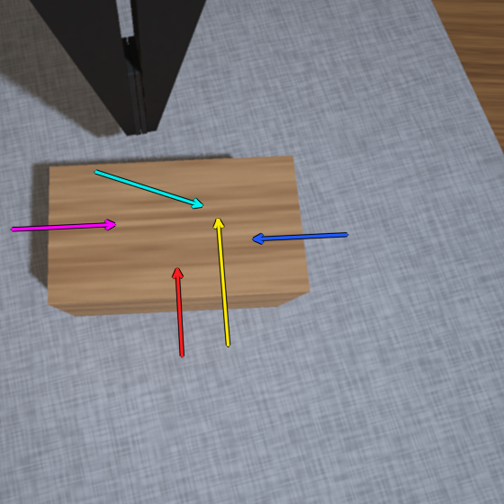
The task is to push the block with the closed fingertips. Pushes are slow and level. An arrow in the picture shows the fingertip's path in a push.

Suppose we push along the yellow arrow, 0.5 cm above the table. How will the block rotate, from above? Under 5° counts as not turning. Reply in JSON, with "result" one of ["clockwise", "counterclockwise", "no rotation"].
{"result": "counterclockwise"}
